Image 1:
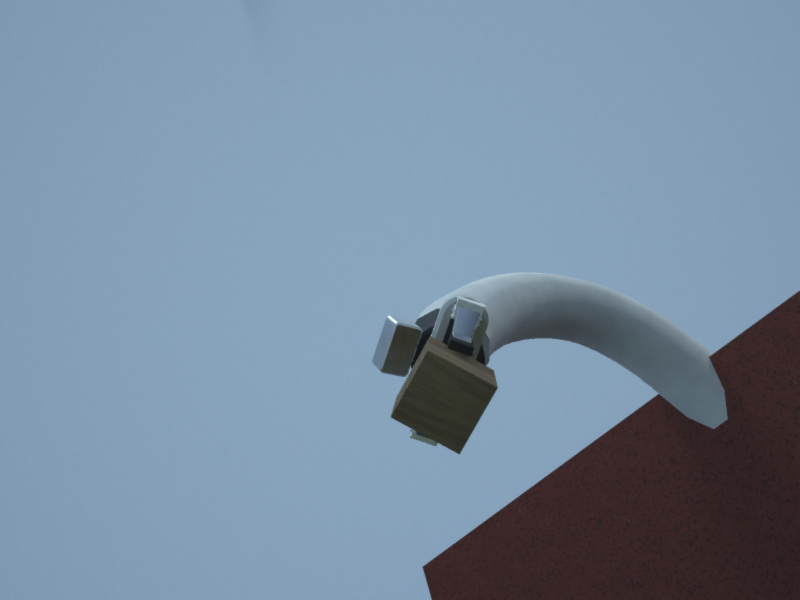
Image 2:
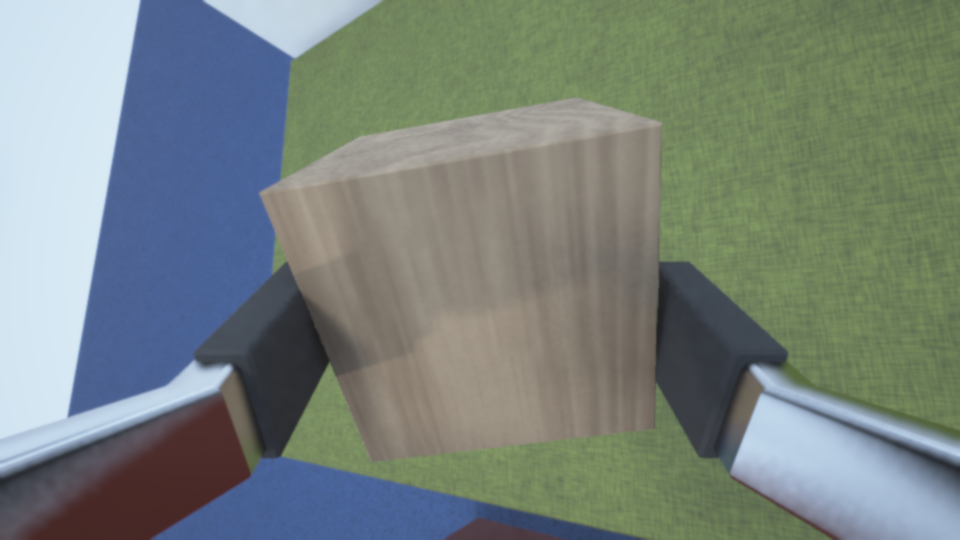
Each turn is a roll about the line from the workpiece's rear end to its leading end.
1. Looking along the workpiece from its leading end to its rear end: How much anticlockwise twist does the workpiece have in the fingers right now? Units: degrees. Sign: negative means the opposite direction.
-9.7

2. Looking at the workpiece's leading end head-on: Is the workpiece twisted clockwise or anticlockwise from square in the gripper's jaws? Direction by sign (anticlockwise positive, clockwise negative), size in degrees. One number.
-9.7

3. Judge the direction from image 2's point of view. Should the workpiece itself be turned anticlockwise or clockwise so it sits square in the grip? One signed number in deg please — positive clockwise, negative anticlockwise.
9.7

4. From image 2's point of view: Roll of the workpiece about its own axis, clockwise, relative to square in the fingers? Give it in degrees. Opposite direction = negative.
-9.7
